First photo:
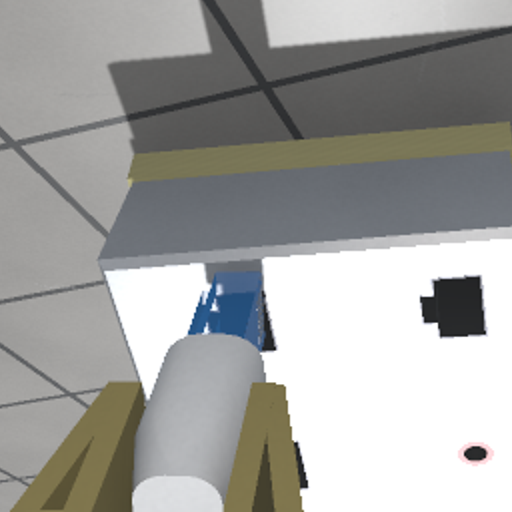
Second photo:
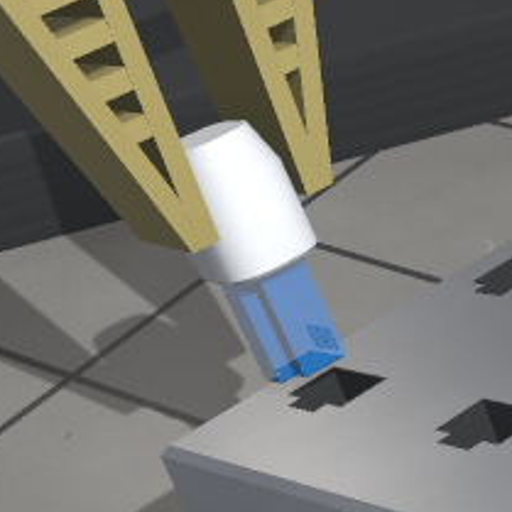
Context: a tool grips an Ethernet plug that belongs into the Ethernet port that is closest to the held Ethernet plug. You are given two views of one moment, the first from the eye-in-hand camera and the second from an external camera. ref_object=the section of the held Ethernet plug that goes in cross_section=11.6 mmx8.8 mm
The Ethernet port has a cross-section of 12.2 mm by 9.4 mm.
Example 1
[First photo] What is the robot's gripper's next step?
Tilt the Ethernet plug's tail end 6° farther from the camera, pivoting on its tip. Twist it 6° counterclockwise, as seen from its tail end. Shift the Ethernet plug 1.5 mm right and 6.4 mm farther from the camera. Then push it straight in.
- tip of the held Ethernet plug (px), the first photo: (240, 303)
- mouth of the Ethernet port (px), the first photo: (246, 323)
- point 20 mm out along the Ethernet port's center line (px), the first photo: (219, 450)
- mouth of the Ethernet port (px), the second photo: (337, 386)
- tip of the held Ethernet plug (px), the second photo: (308, 363)
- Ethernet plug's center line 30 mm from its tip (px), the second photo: (212, 159)
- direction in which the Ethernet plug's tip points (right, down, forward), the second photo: [0.35, 0.88, 0.32]
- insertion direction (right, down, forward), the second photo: [0.27, 0.87, 0.40]
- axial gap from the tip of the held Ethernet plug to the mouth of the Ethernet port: 2.2 mm
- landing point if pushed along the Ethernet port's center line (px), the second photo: (314, 377)
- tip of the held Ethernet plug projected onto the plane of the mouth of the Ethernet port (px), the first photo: (243, 291)
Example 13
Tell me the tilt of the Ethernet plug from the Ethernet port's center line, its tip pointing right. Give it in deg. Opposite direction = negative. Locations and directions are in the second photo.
3
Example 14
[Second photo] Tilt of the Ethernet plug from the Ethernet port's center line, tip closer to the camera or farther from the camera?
closer
